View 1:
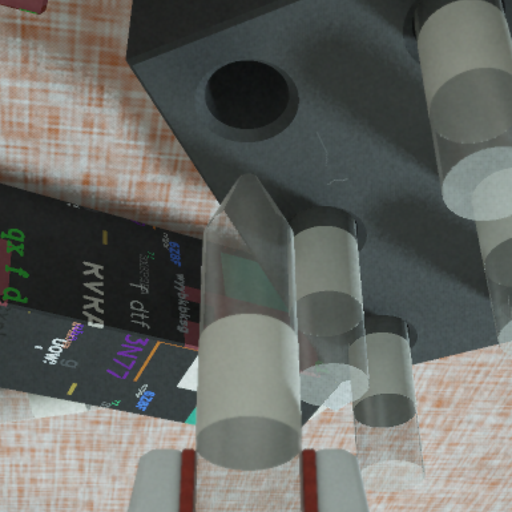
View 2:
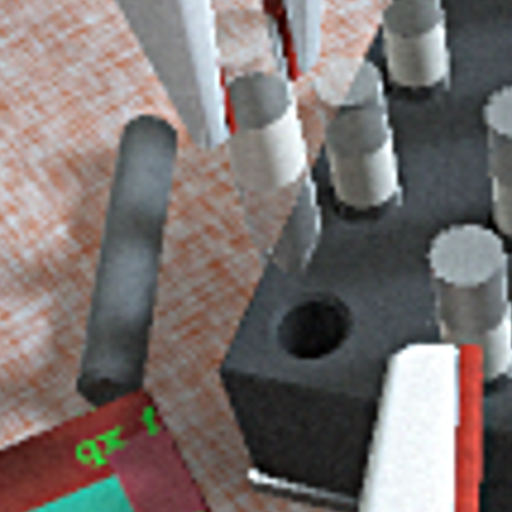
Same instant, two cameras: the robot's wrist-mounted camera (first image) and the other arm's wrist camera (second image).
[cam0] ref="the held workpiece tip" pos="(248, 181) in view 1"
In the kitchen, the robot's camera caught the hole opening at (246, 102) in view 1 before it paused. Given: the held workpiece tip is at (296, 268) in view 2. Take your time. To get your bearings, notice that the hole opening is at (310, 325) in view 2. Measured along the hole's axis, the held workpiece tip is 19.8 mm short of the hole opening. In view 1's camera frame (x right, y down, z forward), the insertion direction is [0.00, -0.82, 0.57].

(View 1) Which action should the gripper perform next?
It's lined up and straight, so slide it straight in.
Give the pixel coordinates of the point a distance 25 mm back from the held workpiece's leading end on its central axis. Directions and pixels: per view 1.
(248, 300)
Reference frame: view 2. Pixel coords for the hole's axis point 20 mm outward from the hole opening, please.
(295, 269)
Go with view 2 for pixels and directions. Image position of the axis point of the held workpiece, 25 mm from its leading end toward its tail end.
(275, 189)
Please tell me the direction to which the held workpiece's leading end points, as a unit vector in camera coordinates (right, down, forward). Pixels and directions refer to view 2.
[0.03, 0.63, 0.78]
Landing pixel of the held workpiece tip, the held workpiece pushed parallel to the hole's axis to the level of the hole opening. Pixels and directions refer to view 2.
(311, 324)
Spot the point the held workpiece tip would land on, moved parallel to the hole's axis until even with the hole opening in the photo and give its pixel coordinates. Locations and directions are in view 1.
(248, 101)
